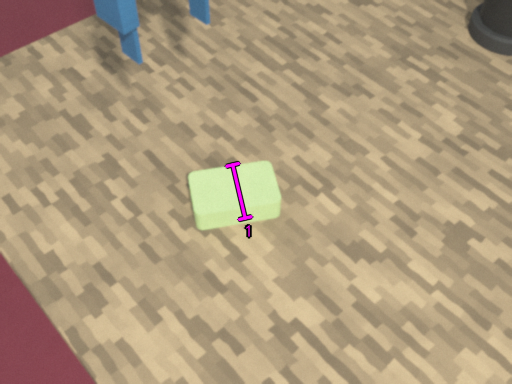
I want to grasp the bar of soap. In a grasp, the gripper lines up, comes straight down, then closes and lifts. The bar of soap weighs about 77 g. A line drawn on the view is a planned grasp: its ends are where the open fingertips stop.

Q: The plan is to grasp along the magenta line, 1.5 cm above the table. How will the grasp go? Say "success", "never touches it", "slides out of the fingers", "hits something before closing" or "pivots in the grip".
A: success
